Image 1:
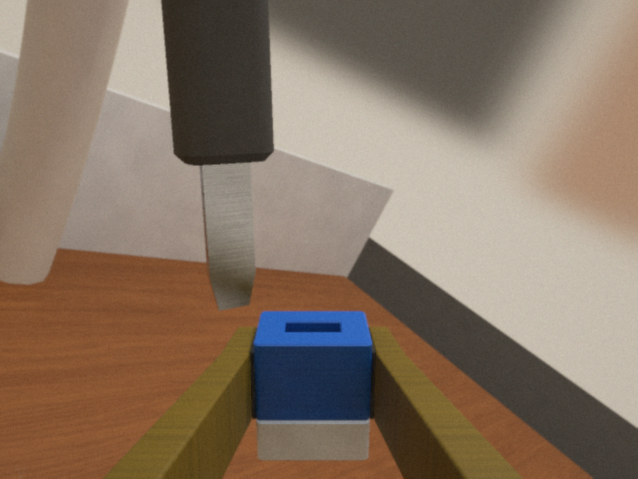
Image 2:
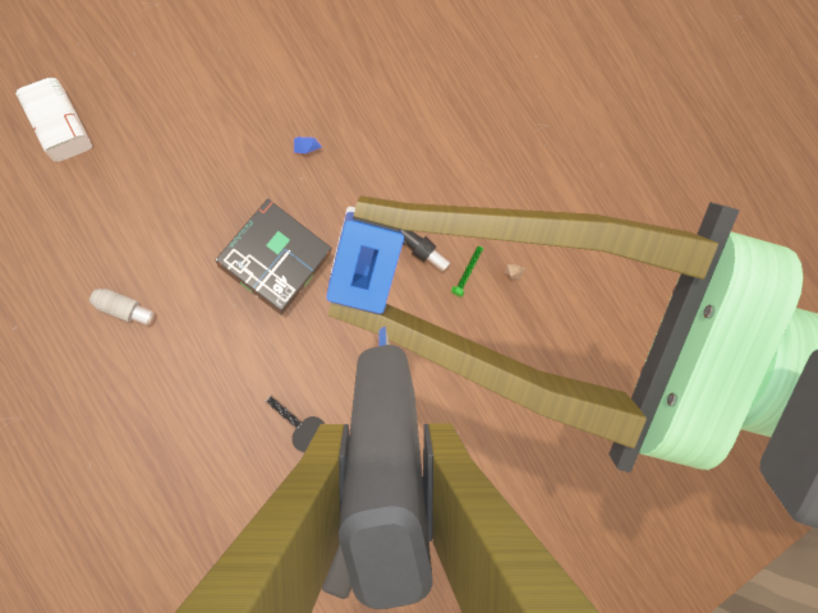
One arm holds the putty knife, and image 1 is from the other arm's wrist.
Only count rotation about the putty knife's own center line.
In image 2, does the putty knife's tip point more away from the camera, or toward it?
away

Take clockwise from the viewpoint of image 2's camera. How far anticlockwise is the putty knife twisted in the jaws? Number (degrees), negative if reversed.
11.8

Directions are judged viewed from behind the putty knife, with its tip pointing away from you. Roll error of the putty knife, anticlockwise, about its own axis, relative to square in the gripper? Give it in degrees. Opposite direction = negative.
11.8

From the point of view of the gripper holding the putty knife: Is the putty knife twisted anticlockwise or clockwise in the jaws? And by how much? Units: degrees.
anticlockwise, 11.8 degrees
